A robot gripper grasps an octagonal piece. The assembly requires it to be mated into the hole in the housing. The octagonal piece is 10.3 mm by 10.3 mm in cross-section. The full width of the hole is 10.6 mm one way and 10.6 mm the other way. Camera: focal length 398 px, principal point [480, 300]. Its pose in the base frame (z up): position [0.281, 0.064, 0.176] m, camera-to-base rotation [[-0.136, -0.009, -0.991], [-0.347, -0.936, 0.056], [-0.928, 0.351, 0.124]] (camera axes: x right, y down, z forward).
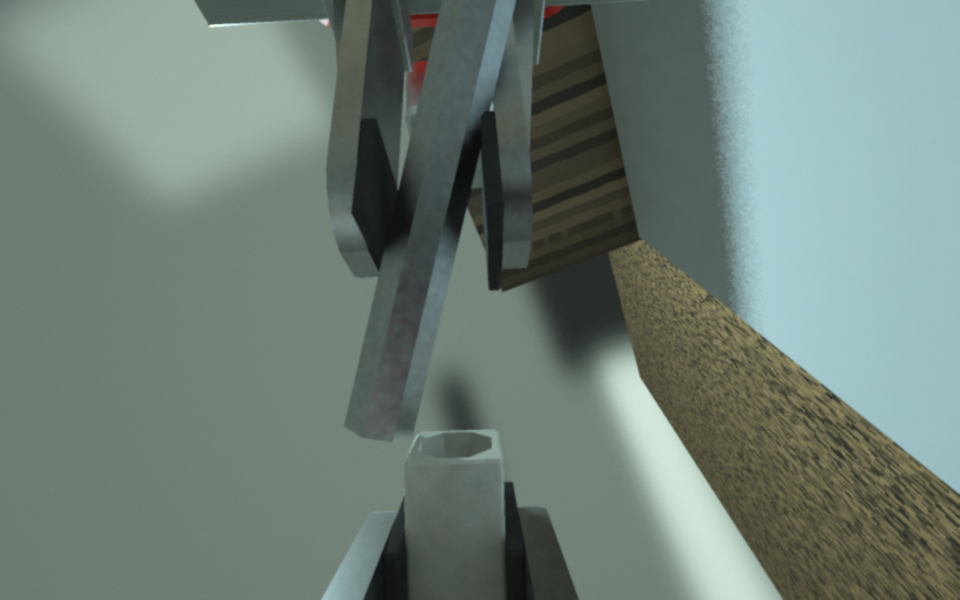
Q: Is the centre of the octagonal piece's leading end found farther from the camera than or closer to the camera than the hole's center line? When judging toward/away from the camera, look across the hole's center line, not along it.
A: Farther
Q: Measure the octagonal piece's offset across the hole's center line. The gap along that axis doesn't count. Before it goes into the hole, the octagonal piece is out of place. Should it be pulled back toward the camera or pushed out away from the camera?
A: Pulled back
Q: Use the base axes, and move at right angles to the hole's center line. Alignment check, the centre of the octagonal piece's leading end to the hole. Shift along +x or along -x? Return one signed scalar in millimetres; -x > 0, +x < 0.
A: -3
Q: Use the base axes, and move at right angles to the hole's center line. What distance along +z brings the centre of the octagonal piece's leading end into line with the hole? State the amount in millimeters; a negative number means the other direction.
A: -12
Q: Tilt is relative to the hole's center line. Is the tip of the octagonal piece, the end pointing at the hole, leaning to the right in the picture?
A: No
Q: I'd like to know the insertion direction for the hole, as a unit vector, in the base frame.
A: [0.00, -0.95, 0.32]
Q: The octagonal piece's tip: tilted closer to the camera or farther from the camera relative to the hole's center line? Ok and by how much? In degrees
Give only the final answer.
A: Farther, 6°
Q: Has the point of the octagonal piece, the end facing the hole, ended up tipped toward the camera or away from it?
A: Away from it
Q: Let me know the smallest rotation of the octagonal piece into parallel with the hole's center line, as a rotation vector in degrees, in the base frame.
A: [16, 0, 1]
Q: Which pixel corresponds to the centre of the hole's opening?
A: [455, 443]
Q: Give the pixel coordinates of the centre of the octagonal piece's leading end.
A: [379, 426]
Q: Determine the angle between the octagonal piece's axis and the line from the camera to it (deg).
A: 68°
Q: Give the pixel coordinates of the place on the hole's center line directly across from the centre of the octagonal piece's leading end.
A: [455, 432]
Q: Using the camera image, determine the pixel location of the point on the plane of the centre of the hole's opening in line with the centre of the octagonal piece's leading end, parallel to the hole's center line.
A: [379, 436]
